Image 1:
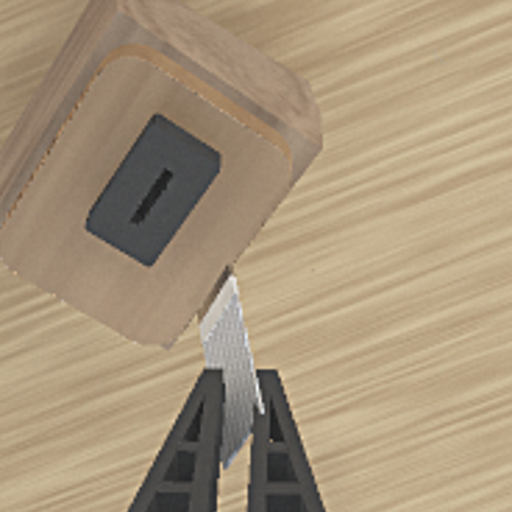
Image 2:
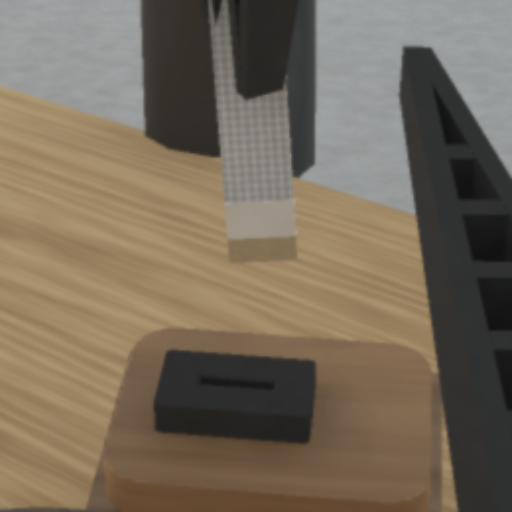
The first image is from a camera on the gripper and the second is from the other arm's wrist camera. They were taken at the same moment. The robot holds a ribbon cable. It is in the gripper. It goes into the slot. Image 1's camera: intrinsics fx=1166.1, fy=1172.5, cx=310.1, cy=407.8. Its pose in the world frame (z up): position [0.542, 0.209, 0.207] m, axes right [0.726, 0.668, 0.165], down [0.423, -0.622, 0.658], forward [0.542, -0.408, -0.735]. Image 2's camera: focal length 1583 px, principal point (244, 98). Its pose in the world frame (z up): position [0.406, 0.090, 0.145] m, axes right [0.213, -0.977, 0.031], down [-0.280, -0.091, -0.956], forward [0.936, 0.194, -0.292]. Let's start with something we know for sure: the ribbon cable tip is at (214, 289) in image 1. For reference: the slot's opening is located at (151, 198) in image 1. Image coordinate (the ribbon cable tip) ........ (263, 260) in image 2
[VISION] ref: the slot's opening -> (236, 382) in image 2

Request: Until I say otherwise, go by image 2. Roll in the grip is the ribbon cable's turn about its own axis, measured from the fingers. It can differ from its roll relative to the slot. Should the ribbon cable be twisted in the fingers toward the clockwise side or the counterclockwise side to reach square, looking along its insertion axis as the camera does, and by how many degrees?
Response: the counterclockwise side, 31 degrees

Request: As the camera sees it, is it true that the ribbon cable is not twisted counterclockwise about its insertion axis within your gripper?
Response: Yes

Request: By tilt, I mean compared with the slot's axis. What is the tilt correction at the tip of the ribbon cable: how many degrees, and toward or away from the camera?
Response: 7° away from the camera

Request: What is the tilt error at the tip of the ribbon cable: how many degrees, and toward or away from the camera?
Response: 7° toward the camera

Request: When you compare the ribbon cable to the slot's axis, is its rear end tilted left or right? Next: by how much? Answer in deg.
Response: 5 degrees left

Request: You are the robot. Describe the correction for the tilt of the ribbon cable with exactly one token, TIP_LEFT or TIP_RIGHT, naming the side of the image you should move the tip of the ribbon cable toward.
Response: TIP_LEFT

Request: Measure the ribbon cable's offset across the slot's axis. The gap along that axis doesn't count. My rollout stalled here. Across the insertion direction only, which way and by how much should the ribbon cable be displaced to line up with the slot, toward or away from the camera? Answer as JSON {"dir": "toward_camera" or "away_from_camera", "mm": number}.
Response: {"dir": "toward_camera", "mm": 14.6}

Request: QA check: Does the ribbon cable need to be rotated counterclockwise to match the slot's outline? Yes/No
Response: No

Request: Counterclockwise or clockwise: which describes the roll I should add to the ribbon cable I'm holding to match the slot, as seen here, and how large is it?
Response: Clockwise, 4°.
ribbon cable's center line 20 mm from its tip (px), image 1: (227, 354)
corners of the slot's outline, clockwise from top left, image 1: (164, 170), (173, 175), (138, 226), (129, 221)
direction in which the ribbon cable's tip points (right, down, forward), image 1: [-0.16, -0.57, 0.81]
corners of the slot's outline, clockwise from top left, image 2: (199, 375), (275, 381), (274, 388), (197, 383)
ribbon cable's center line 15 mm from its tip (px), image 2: (257, 170)
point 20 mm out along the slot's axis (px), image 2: (237, 269)
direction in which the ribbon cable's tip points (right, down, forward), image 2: [0.07, 0.93, 0.35]
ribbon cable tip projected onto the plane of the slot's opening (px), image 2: (262, 324)
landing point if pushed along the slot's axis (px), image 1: (218, 255)

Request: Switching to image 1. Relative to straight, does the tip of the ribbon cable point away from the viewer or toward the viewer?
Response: away

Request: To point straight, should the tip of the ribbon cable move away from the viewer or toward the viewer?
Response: toward
